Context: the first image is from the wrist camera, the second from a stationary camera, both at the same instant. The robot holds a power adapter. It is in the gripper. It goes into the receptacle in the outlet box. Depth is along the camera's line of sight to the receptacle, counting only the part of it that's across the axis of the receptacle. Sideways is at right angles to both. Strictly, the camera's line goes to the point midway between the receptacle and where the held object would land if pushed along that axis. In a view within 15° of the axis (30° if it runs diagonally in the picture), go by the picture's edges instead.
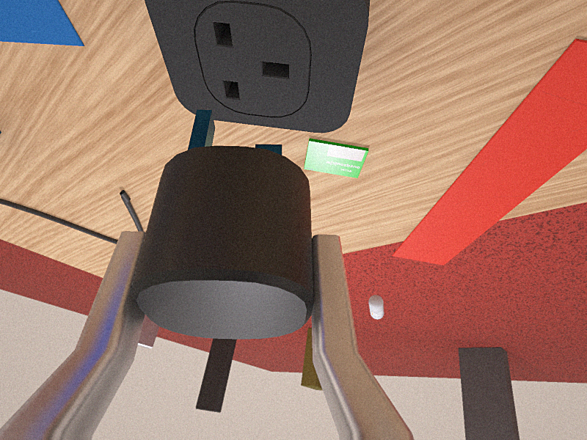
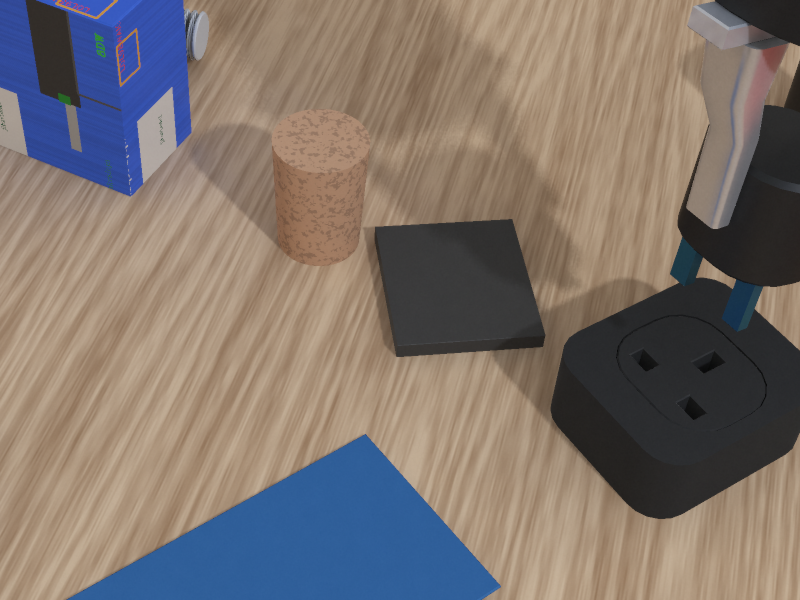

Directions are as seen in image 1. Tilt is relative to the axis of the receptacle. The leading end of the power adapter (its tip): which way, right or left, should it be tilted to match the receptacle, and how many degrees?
Right, 6.7°
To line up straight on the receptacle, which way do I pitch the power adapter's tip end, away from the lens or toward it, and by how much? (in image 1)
Toward the lens, 6.0°
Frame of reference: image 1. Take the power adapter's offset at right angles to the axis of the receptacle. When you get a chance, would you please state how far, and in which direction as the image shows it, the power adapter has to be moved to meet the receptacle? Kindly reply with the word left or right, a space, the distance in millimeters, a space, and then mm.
left 4.1 mm
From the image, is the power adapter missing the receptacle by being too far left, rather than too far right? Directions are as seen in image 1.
No
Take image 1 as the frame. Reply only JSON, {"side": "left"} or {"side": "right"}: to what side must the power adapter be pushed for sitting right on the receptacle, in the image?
{"side": "left"}
